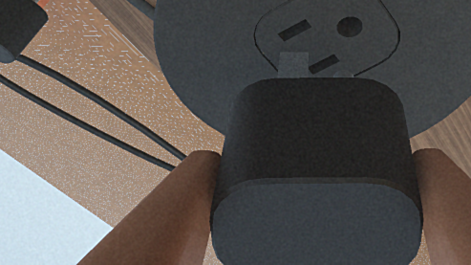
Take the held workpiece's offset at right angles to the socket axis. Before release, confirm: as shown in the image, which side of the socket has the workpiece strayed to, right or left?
Left
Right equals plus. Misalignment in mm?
-3 mm
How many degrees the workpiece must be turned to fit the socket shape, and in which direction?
32° counterclockwise
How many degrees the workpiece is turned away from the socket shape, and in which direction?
32° clockwise
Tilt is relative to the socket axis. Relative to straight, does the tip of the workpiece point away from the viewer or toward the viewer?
away
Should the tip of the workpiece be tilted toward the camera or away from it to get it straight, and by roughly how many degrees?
Toward the camera, 7°
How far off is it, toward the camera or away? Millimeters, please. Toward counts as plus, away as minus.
-5 mm
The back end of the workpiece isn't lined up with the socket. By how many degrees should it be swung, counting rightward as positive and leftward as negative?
+3°
